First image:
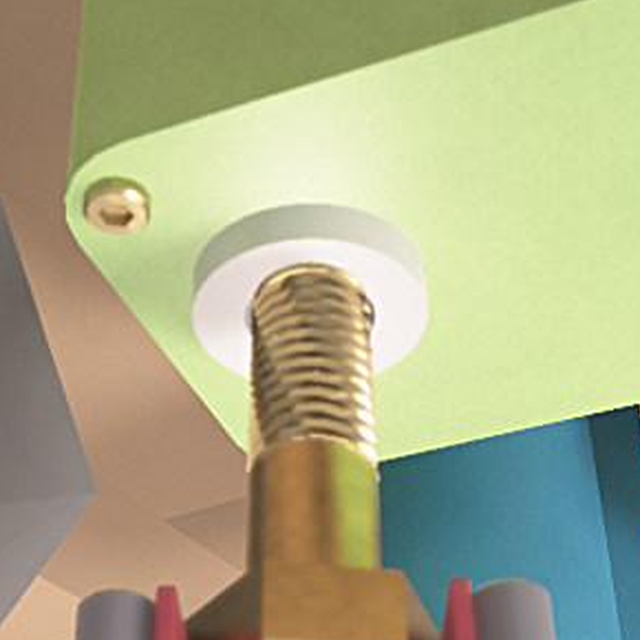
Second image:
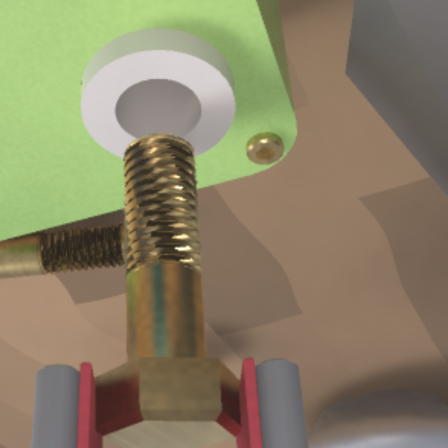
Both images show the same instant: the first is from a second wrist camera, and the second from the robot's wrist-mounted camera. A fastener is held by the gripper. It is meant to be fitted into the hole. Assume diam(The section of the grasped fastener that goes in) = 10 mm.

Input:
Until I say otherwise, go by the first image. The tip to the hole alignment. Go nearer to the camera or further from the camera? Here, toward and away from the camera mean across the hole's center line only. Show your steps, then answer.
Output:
The first image: tip at (310, 303), hole at (310, 318)
The second image: tip at (159, 153), hole at (158, 111)
Let g be the gap along the axis, d the offset away from the first image's camera, and s the offset to the right in the first image
s ≈ 0.0 mm
In the first image it looks -1.2 mm out along the axis: 0.78 g + 0.62 d = -1.2
In the second image it looks 5.5 mm out along the axis: 0.7 g - 0.72 d + 0.01 s = 5.5
Solving: g = 2.6 mm, d = -5.2 mm
So: Further

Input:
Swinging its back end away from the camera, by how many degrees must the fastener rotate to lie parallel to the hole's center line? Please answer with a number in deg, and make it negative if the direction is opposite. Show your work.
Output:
If it were straight, the fastener would be seen about 51° from end-on
It's seen about 43° from end-on
Its back end leans 51 - 43 = 8° nearer to the camera, so its tip points further from the camera
So: 8
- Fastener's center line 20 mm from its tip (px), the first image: (312, 490)
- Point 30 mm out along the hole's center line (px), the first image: (318, 631)
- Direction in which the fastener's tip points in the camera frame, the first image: [-0.01, -0.78, 0.63]
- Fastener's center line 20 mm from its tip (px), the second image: (164, 285)
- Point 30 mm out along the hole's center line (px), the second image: (162, 303)
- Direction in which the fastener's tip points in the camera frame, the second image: [-0.04, -0.92, 0.39]
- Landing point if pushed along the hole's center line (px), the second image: (159, 139)
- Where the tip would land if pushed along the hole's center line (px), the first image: (309, 279)

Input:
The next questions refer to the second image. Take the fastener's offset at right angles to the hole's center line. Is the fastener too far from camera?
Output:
Yes

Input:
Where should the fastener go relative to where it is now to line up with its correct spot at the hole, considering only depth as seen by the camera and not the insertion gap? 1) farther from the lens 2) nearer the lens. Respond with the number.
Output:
2
